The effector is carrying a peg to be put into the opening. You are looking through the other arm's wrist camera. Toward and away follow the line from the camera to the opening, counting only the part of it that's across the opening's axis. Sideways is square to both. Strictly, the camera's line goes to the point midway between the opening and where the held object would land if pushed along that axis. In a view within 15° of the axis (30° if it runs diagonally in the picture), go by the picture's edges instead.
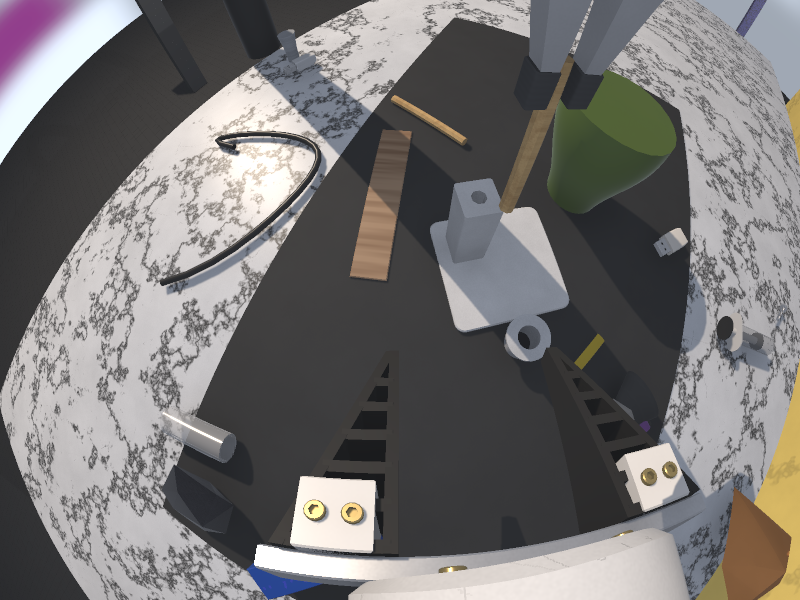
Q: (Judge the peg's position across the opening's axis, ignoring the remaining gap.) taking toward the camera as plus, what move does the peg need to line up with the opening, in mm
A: -6.7 mm
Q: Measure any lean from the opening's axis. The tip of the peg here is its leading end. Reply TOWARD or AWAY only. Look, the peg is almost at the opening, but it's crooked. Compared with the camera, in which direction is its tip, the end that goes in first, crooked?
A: TOWARD
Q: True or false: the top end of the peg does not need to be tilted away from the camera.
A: True
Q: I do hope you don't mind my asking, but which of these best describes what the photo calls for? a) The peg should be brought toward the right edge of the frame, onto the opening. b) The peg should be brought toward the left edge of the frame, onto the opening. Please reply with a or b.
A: b
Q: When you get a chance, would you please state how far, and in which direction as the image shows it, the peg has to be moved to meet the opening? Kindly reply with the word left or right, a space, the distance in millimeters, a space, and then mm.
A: left 14.0 mm
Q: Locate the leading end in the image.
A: x=506, y=207
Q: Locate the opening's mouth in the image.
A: x=479, y=197
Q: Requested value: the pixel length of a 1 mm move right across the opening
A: 2.0
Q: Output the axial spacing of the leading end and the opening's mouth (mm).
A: 9.7 mm
